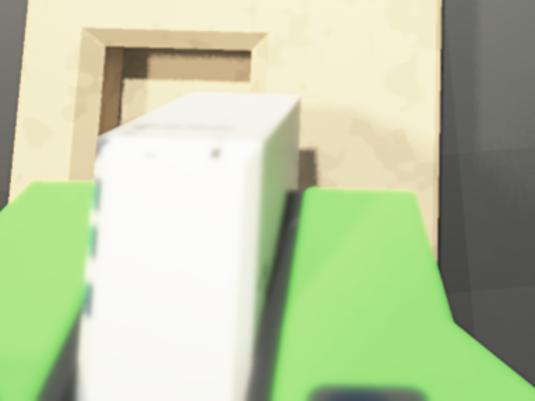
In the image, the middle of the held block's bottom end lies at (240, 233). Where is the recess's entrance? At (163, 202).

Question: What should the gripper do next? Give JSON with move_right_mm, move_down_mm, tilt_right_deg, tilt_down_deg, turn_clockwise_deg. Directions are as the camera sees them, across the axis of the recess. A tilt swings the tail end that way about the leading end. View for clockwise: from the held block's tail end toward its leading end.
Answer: {"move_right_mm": -9.5, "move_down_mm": -0.6, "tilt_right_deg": 0, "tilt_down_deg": 0, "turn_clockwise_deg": 0}
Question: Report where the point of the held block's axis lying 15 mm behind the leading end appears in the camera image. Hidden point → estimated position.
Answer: (206, 291)
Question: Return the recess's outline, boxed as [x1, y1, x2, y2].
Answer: [72, 46, 249, 368]
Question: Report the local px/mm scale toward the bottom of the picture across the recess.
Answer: 10.3
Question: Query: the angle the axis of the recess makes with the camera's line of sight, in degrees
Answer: 19°
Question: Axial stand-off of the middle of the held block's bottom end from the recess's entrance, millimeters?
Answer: 9.2 mm
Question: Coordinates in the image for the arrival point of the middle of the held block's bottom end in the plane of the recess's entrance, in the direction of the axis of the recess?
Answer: (255, 208)
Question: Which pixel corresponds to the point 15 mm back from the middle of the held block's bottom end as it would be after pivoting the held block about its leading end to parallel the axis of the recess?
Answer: (206, 291)
